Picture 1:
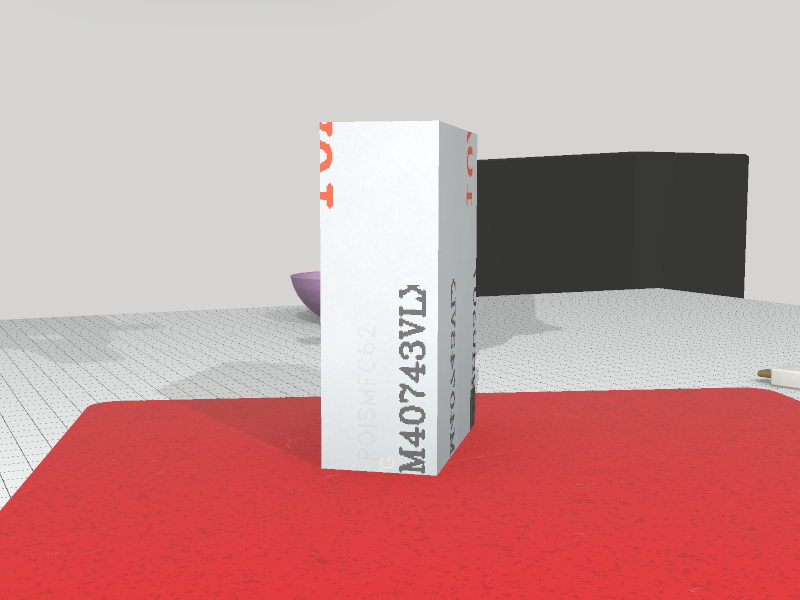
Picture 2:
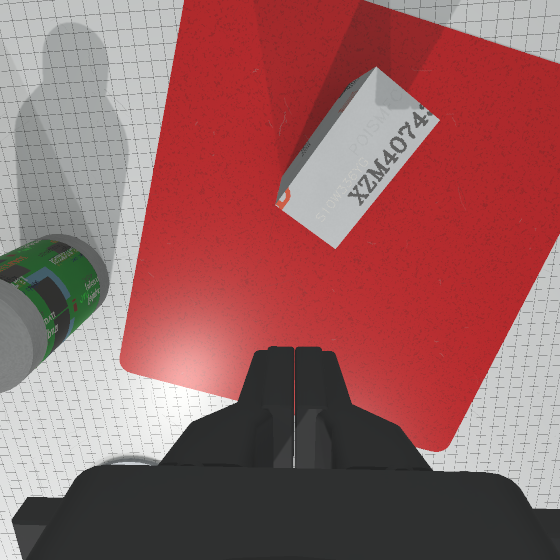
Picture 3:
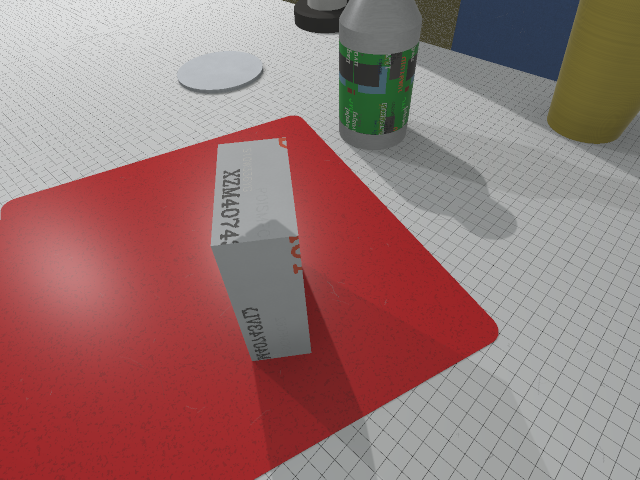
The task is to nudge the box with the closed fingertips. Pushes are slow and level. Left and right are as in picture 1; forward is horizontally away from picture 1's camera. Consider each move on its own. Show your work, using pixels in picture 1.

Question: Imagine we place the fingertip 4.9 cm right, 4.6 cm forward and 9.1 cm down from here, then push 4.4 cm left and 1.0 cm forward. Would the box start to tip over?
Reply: Center of mass: (405, 288)
Path: (576, 177) to (417, 177)
The push is 7.9 cm up, and the edge of the base is 1.6 cm past the center of mass.
Tipping takes table friction over about 0.2, and most tables have more.
Answer: Yes

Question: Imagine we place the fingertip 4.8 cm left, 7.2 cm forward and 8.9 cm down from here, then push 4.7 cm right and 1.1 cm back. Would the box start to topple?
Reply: Center of mass: (405, 288)
Path: (245, 173) to (398, 173)
The push is 8.1 cm up, and the edge of the base is 1.6 cm past the center of mass.
Tipping takes table friction over about 0.2, and most tables have more.
Answer: Yes.
